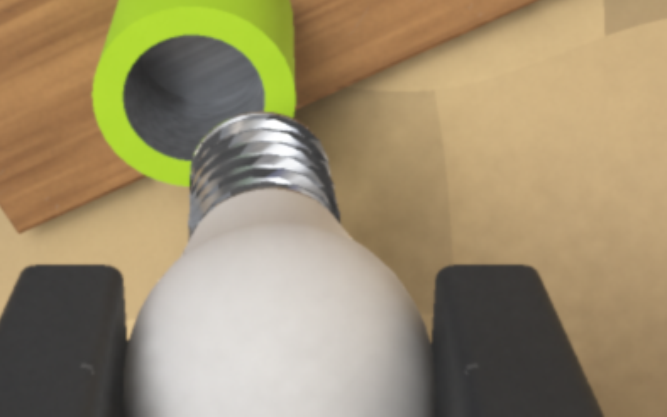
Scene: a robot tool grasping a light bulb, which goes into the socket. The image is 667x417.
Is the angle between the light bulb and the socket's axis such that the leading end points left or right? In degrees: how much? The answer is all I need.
4° left
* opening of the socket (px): (194, 99)
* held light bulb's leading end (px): (259, 169)
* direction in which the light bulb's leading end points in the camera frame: [-0.07, -0.34, 0.94]
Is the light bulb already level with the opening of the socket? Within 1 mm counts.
no
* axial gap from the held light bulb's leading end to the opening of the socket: 14.0 mm
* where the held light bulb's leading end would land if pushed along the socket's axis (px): (261, 100)
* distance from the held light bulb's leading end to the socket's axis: 7.3 mm
